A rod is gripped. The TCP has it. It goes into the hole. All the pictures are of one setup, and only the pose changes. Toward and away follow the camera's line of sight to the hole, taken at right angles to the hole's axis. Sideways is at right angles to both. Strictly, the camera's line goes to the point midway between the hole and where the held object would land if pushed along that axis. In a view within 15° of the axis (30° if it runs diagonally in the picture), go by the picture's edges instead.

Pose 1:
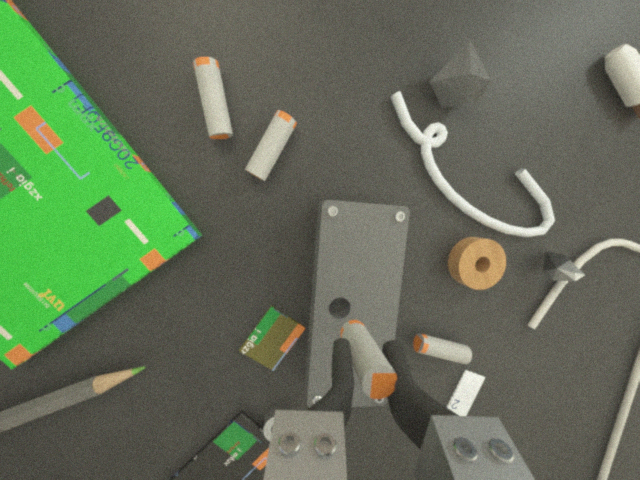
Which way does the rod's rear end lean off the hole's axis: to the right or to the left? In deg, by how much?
0°
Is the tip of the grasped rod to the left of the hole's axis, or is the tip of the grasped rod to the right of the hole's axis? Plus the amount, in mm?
0.2 mm right
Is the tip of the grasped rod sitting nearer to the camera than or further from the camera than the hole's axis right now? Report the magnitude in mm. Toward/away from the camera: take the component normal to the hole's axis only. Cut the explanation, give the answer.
0.2 mm nearer
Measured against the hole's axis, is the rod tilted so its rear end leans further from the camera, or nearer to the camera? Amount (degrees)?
0°
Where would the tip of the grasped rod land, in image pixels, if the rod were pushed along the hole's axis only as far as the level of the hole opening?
(339, 307)

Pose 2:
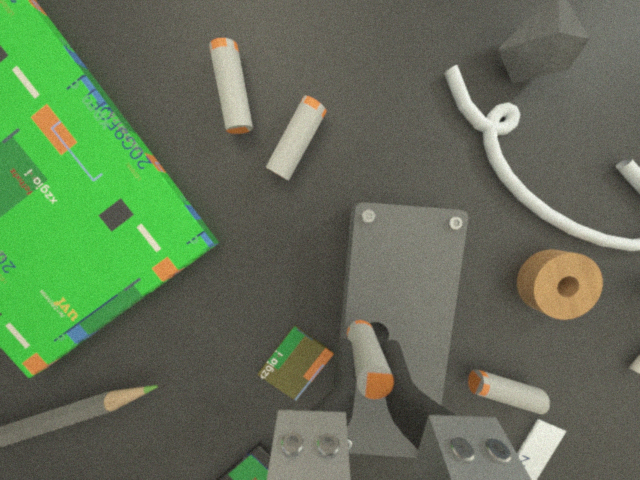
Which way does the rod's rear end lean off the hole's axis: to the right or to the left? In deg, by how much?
0°
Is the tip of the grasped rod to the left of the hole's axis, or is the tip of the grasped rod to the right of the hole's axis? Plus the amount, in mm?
5.8 mm left
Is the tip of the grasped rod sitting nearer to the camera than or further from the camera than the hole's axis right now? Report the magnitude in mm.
3.7 mm nearer
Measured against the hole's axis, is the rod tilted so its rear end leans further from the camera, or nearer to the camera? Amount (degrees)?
0°
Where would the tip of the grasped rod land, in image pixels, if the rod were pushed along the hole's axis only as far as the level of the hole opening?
(359, 331)

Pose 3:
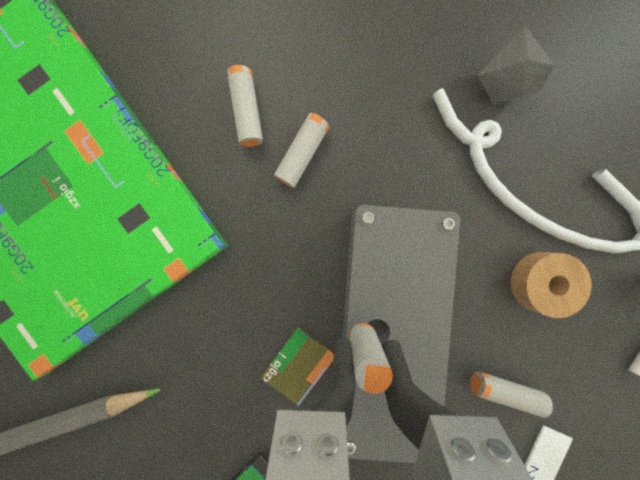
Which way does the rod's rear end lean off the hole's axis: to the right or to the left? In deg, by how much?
3° left
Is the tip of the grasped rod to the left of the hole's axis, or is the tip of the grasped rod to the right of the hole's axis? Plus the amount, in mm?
6.2 mm left
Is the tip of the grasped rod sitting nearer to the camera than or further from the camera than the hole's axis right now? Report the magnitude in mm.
3.3 mm nearer
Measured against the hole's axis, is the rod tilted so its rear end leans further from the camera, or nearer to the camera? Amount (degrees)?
1° nearer
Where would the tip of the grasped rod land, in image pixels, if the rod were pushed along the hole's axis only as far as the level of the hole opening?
(361, 332)

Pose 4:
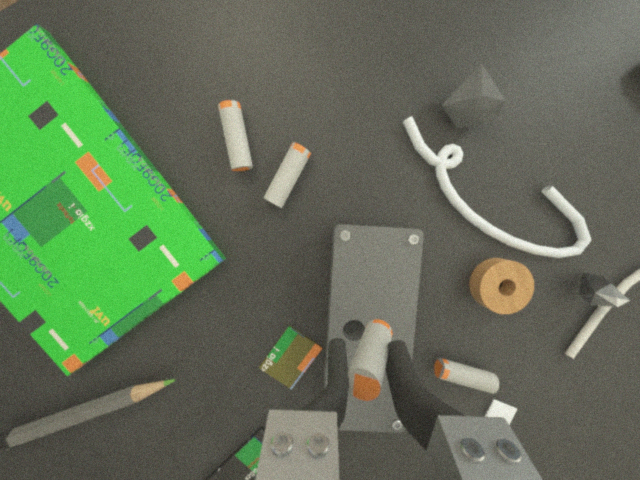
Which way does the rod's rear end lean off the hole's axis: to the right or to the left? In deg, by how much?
22° left
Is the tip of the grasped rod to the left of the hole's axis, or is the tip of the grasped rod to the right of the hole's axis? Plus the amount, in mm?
10.7 mm right
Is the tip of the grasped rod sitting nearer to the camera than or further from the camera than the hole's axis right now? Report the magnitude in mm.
8.8 mm nearer
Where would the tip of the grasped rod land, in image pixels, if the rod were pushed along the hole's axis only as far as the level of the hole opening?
(366, 308)

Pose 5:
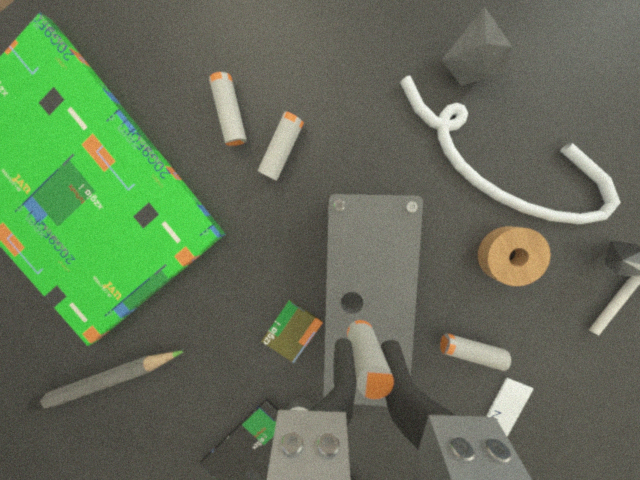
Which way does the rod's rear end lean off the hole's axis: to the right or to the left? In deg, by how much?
4° right
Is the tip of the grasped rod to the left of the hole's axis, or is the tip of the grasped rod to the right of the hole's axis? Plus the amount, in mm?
2.1 mm right
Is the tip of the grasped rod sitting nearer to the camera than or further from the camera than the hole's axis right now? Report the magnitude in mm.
3.9 mm further
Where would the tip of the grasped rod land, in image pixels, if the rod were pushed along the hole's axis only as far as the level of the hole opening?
(356, 309)
